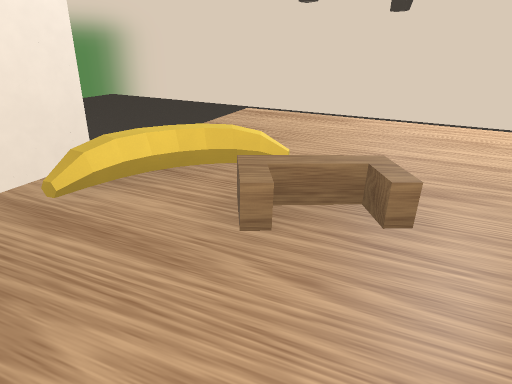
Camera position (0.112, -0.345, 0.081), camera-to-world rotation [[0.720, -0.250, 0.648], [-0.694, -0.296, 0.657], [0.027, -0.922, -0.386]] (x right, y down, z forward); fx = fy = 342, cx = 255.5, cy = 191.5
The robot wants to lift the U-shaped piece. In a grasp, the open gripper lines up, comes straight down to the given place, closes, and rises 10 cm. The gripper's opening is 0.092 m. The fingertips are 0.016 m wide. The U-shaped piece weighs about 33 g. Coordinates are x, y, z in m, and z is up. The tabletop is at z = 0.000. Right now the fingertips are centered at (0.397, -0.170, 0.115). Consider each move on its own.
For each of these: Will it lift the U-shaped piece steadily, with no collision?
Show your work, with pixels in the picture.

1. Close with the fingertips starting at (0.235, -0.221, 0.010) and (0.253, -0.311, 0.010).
Open fingertips: (257, 187) and (441, 239)
Their height above the table: 0.010 m
Way in: a finger hits the U-shaped piece at (264, 160).
Answer: No.

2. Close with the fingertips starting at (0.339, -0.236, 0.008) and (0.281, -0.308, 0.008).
Open fingertips: (375, 161) and (453, 220)
Their height above the table: 0.008 m
Way in: clear.
Between the pads: nothing. They close 0.007 m to the side of it.
Answer: No.

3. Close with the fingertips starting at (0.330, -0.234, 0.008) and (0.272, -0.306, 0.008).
Open fingertips: (366, 163) and (442, 225)
Their height above the table: 0.008 m
Way in: clear.
The fingers overlap it by 0.017 m from their tips.
They meet a corner or a slope.
That's too steep for friction to hold.
Answer: No.

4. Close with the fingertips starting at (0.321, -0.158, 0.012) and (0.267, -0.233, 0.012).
Open fingertips: (279, 138) and (311, 176)
Their height above the table: 0.012 m
Way in: a finger hits the U-shaped piece at (325, 156).
Answer: No.

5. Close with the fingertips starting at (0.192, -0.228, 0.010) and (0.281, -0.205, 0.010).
Open fingertips: (200, 215) and (290, 164)
Their height above the table: 0.010 m
Way in: clear.
The fingers overlap it by 0.015 m from their tips.
They meet a corner or a slope.
That's too steep for friction to hold.
Answer: No.
